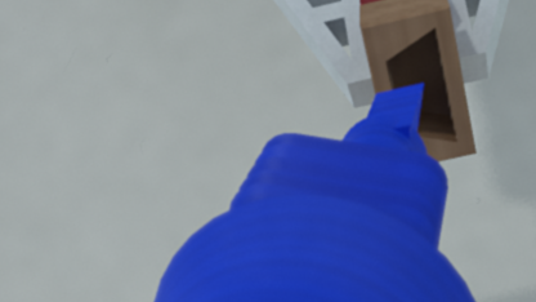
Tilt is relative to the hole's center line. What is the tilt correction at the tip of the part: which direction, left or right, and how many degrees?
Left, 9.3°

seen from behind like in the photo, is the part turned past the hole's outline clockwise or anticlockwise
clockwise

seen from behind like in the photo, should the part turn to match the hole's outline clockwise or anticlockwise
anticlockwise

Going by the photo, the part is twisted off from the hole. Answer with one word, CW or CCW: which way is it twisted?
CW

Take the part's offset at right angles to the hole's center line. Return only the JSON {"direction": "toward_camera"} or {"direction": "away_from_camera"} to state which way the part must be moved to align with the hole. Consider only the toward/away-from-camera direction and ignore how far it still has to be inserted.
{"direction": "toward_camera"}

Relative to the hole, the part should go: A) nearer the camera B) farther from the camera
A

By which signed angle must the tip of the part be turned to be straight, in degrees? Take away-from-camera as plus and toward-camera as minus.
+2.0°

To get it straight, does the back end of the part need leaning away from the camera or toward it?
Toward the camera

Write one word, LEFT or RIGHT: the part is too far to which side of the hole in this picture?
LEFT

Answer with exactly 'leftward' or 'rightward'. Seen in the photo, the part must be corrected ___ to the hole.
rightward
